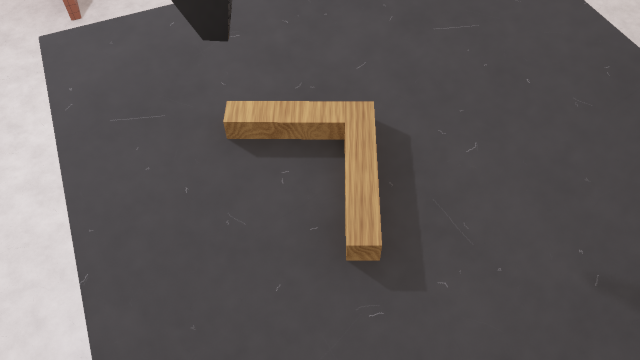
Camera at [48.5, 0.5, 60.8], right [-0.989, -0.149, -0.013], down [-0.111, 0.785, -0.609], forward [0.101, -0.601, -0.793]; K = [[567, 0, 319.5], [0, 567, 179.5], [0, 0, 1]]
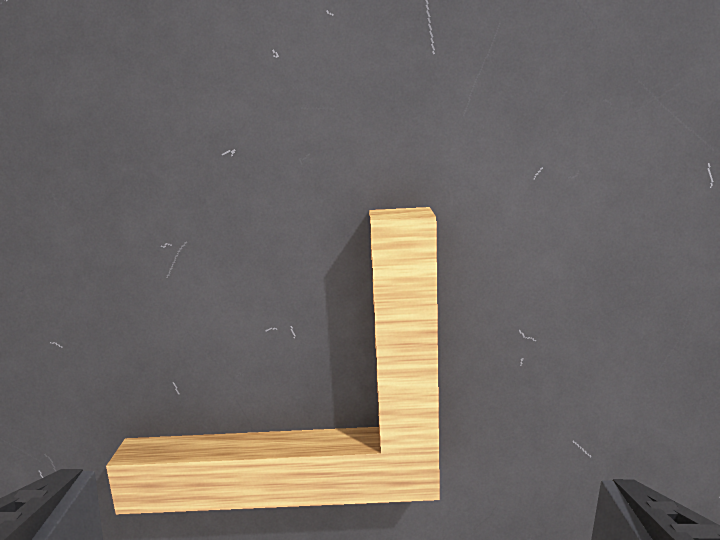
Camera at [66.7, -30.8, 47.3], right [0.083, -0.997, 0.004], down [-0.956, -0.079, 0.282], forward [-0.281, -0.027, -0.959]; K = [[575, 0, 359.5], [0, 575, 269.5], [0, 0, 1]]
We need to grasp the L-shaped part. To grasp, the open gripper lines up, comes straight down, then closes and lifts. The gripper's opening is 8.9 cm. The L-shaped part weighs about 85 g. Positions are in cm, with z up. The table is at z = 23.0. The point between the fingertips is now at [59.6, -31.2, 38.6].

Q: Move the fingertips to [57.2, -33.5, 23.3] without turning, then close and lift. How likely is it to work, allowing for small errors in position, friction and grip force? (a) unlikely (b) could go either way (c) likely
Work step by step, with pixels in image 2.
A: Open fingertips: [301, 324] and [500, 328]
Their height above the table: 0.3 cm
Way in: clear.
The fingers overlap it by 1.9 cm from their tips.
Width at the pads: 2.6 cm
Once gripped, the pads press on it about 5° from head-on.
Weight: about 85 g
Center of mass: [328, 414], 5.3 cm horizontally from the middle of where it's gripped
The pads can hold that.
Answer: c
